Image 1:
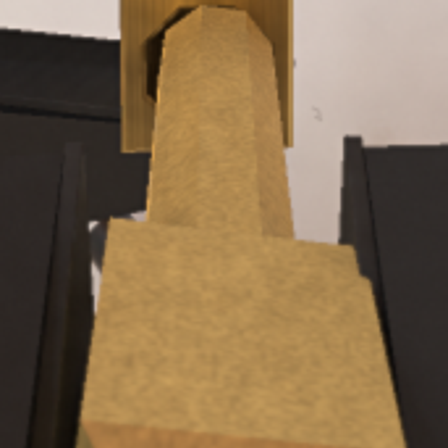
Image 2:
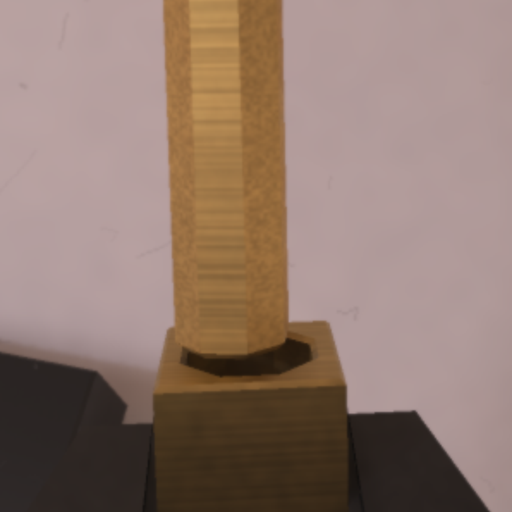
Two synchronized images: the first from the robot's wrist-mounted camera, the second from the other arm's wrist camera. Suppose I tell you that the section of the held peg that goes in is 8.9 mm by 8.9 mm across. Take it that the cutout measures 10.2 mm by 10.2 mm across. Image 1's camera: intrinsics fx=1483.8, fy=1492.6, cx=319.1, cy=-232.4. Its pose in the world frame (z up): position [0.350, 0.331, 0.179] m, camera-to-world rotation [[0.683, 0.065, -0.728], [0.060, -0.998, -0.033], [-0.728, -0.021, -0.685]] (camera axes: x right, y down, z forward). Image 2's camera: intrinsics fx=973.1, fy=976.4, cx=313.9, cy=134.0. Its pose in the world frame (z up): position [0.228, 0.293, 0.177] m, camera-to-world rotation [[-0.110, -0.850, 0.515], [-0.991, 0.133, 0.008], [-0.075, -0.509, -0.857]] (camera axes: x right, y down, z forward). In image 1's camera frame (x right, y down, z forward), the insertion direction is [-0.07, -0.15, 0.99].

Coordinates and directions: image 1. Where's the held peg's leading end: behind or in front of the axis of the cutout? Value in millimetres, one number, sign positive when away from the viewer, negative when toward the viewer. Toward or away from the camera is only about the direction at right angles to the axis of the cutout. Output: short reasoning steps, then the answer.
Image 1: leading end at (215, 56), cutout at (207, 69)
Image 2: leading end at (233, 342), cutout at (249, 350)
Let g be the gap along the axis, d the offset away from image 1's camera, and s the offset to the right in image 1
s ≈ 0.7 mm
In image 1 it looks -1.1 mm out along the axis: 0.35 g + 0.94 d - 0.01 s = -1.1
In image 2 it looks 0.7 mm out along the axis: 0.94 g + 0.34 s = 0.7
Solving: g = 0.5 mm, d = -1.3 mm
Answer: -1.3
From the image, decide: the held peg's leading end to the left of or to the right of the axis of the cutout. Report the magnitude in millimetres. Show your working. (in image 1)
Leading end at (215, 56), cutout at (207, 69)
Gap along the axis ≈ 0.5 mm
Pushed straight in, it lands at (215, 54)
Its miss has a component of 8.3 px to the right
Scale that way ≈ 11.97 px/mm
Offset = 8.3 / 11.97 = 0.7 mm
Answer: Right, 0.7 mm
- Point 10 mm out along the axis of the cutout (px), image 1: (206, 115)
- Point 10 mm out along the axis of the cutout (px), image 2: (246, 230)
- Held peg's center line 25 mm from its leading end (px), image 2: (224, 37)
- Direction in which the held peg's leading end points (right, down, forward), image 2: [0.02, 0.99, 0.13]
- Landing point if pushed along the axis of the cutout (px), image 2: (233, 348)
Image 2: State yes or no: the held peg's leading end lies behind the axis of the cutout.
Yes
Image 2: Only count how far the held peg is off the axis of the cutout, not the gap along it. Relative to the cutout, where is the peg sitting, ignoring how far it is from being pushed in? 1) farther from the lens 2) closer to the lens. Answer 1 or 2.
1
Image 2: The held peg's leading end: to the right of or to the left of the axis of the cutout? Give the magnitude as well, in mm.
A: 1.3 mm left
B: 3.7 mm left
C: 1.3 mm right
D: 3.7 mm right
A
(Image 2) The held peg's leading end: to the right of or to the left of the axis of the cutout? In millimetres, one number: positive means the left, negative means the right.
+1.3
